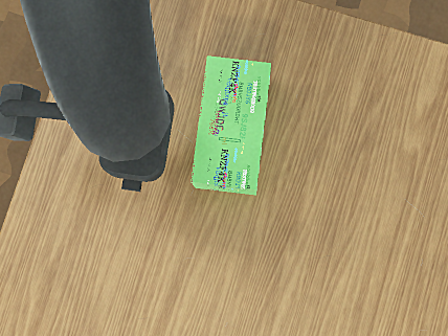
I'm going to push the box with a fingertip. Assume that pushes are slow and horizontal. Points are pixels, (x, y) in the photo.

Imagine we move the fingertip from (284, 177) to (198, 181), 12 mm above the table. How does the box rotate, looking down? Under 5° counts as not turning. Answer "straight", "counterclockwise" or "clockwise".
clockwise
